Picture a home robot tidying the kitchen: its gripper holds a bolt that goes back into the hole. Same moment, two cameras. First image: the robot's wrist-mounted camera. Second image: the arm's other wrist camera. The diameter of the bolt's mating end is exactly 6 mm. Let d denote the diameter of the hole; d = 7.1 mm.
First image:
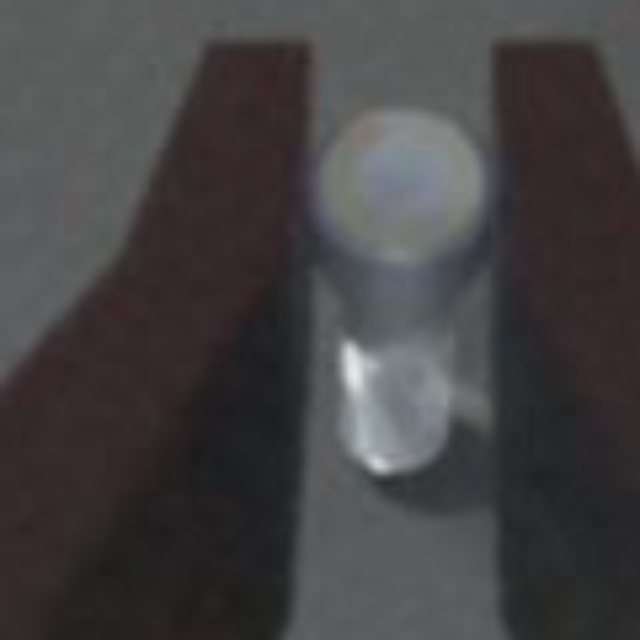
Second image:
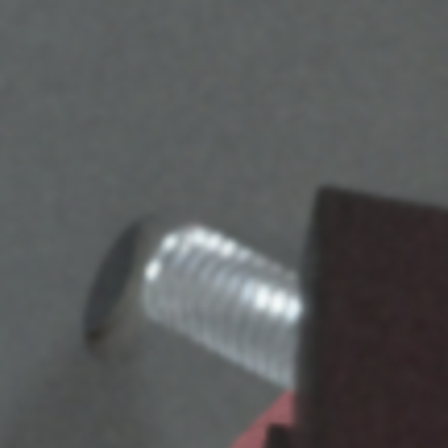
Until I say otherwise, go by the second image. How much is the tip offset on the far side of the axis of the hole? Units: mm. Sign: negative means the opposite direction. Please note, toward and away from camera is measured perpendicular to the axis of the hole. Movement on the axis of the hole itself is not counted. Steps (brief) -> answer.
The second image: tip at (174, 270), hole at (128, 288)
The first image: tip at (394, 424), hole at (440, 448)
Let g be the gap along the axis, d the offset away from the second image's camera, and s the offset downward in the second image
s ≈ -1.9 mm
In the second image it looks 2.0 mm out along the axis: 0.91 g + 0.43 d = 2.0
In the first image it looks -2.5 mm across the axis (right is positive): 0.46 d + 0.89 s = -2.5
Solving: g = 3.0 mm, d = -1.8 mm
Answer: -1.8
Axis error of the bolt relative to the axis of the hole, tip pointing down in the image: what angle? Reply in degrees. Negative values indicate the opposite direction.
-4
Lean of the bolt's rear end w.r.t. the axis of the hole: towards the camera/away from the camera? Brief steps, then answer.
Tip at (174, 270)
10 mm back along its center line: (315, 343)
If it were straight, that would be at (328, 334)
The difference has a component of 6.6 px towards the camera
At about 6.51 px/mm, that's 6.6 / 6.51 = 1.0 mm
Its rear end leans asin(1.0 / 10) = 6° that way, so its tip points away from the camera
Answer: towards
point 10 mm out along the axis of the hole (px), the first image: (441, 333)
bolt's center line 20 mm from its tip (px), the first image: (400, 219)
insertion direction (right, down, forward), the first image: [-0.01, 0.76, 0.65]
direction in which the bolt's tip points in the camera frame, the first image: [-0.04, 0.67, 0.74]
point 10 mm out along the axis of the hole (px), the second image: (278, 350)
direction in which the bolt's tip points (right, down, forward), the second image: [-0.83, -0.42, 0.36]
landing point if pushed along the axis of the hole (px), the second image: (128, 252)
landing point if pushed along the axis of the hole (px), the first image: (394, 458)
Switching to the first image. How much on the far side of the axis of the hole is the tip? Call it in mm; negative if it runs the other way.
-0.6
